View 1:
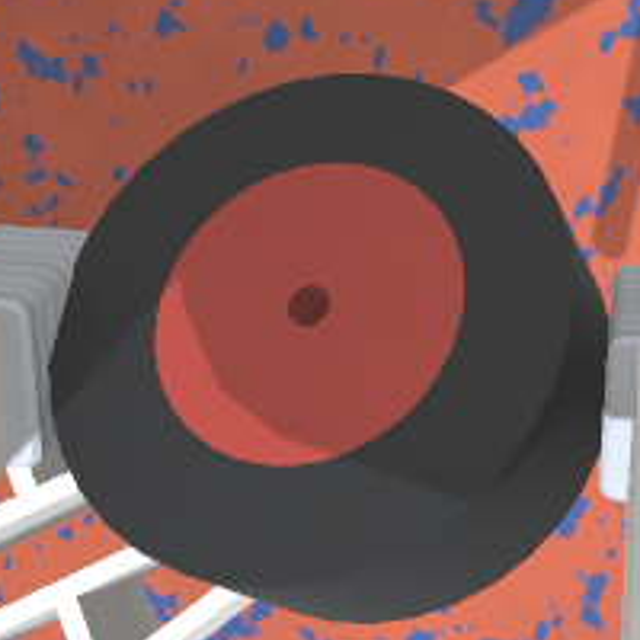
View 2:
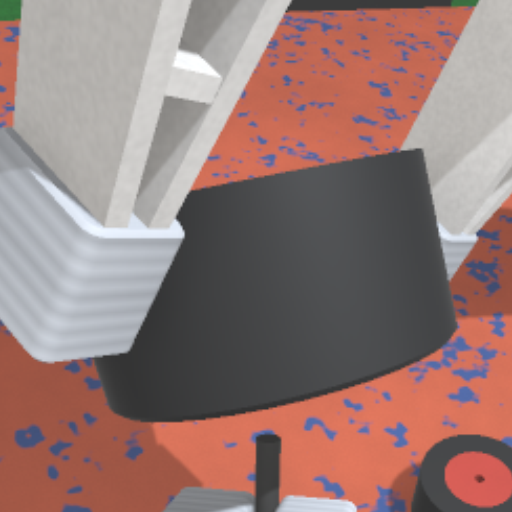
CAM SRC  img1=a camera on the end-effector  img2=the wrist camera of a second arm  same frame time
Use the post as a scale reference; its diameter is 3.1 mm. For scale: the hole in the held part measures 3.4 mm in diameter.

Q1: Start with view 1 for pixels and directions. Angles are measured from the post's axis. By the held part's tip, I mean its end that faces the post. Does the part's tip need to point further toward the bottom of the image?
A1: No
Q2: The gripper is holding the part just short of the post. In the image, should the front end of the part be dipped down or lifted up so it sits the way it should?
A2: up
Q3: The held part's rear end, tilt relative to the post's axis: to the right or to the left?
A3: left
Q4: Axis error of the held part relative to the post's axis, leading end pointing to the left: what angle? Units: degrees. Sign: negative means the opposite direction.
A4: -6
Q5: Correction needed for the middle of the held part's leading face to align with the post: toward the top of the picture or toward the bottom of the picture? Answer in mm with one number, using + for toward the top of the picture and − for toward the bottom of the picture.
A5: 2.5
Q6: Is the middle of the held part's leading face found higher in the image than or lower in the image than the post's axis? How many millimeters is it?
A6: lower, 2.5 mm
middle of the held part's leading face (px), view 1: (394, 384)
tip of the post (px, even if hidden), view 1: (414, 360)
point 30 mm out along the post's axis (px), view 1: (330, 349)
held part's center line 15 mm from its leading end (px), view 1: (338, 332)
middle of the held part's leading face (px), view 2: (289, 364)
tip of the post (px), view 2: (268, 438)
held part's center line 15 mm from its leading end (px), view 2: (257, 242)
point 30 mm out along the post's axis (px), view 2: (274, 197)
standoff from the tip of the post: 10.3 mm
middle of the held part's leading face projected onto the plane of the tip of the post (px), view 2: (287, 442)
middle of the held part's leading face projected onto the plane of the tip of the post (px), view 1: (418, 385)
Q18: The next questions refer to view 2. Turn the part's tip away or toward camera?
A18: away
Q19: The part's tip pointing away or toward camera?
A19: toward
